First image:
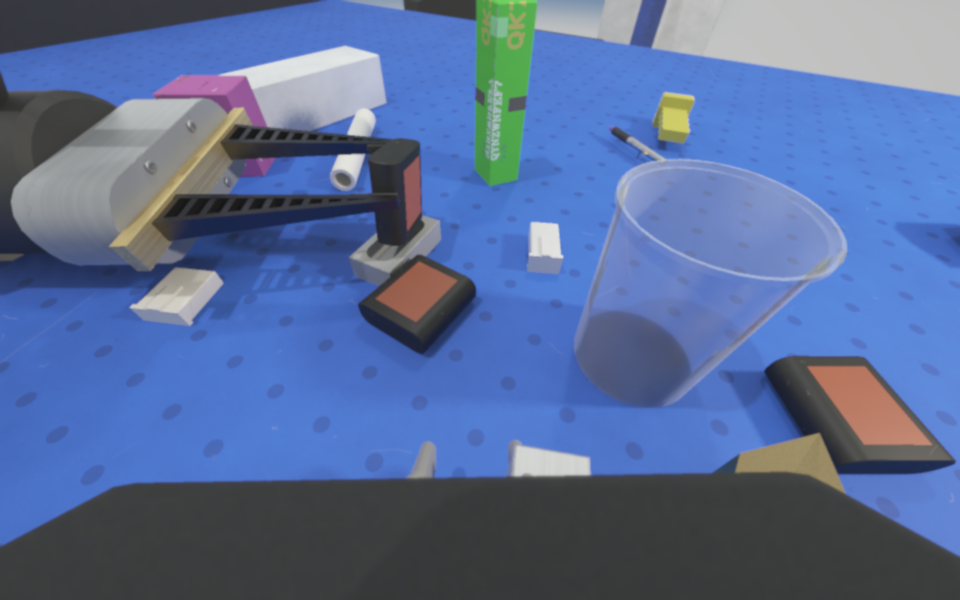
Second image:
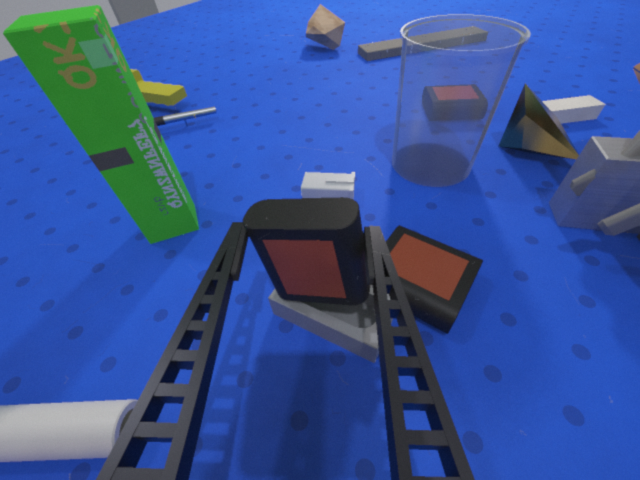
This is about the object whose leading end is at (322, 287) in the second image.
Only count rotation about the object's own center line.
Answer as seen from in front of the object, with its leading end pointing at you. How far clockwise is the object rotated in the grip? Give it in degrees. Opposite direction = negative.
-11.5

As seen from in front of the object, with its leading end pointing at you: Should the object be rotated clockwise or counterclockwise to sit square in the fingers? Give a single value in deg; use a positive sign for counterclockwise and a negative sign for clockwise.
-11.5

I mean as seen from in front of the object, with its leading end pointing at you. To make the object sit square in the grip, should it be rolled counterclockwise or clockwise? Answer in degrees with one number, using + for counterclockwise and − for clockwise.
-11.5
